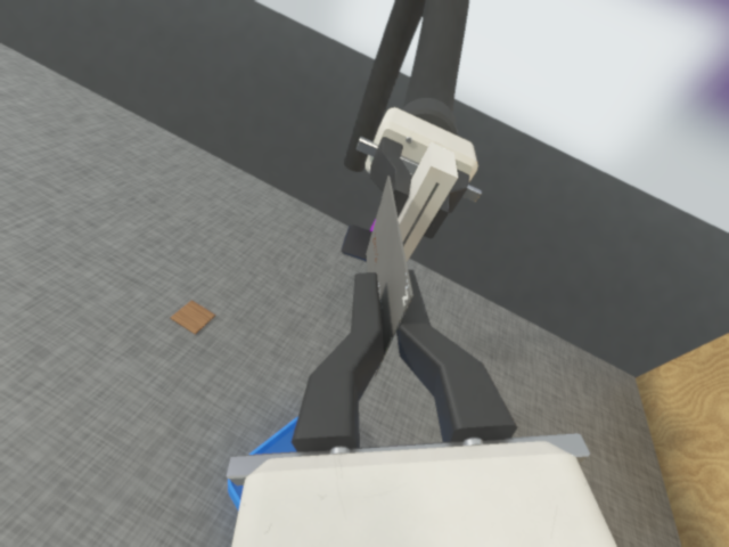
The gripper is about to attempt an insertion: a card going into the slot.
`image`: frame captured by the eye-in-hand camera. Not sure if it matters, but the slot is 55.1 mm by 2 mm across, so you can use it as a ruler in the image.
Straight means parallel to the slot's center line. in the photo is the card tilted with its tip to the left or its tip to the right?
left
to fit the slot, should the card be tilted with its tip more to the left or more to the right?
right
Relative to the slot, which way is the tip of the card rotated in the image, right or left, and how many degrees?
Left, 11 degrees
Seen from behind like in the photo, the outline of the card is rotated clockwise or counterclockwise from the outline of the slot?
counterclockwise
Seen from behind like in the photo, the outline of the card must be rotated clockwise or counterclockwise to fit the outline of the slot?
clockwise
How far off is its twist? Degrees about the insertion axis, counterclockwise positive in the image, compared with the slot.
+8
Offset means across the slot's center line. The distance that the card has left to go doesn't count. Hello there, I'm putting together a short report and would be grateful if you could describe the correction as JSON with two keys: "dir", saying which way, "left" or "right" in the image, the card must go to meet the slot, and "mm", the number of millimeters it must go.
{"dir": "right", "mm": 22.3}
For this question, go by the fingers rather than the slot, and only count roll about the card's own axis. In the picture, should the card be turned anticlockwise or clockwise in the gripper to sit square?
anticlockwise
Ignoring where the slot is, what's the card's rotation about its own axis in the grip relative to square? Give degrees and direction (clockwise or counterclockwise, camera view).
16° clockwise
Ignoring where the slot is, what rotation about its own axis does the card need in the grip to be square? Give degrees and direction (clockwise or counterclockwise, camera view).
16° counterclockwise
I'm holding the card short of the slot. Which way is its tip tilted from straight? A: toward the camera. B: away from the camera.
A
